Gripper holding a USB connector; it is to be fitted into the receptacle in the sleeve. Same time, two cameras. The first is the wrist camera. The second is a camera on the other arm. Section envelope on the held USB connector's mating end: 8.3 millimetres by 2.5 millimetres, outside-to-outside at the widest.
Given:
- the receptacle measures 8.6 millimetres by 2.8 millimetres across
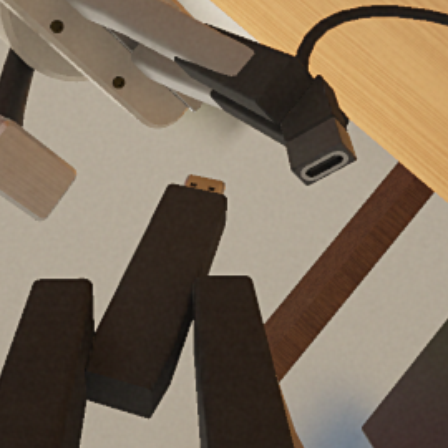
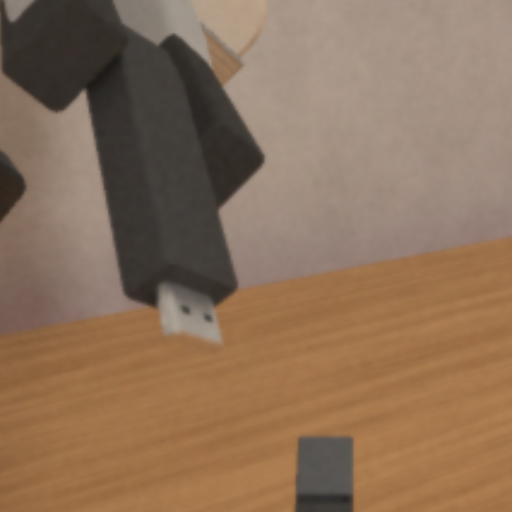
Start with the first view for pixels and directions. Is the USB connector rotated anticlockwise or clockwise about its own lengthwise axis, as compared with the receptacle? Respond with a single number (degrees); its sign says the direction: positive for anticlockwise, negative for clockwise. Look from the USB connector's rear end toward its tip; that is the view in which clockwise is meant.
-39
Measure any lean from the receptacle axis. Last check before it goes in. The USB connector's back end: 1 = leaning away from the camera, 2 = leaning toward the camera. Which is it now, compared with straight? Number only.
2
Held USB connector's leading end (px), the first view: [206, 181]
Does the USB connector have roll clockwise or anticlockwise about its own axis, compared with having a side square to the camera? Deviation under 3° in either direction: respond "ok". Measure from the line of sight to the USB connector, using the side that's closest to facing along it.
Anticlockwise
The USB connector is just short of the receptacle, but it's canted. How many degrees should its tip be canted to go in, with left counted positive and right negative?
+16°
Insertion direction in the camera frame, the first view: [-0.03, -0.59, 0.80]
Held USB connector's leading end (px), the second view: [195, 344]
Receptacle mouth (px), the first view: [324, 166]
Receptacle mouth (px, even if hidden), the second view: [326, 462]
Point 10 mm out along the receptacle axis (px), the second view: [328, 395]
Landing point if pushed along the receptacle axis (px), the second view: [192, 363]
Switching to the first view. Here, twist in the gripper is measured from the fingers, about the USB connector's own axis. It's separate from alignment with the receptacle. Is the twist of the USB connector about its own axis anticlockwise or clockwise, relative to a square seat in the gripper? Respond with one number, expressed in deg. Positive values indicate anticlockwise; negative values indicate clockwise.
-1
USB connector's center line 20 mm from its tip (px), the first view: [177, 250]
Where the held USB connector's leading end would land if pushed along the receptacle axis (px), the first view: [205, 171]
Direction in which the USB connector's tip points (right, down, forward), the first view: [0.28, -0.46, 0.84]
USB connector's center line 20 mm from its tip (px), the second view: [163, 208]
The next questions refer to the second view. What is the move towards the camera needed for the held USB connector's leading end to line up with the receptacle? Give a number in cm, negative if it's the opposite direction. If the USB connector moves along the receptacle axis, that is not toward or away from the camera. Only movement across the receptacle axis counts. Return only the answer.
-1.8
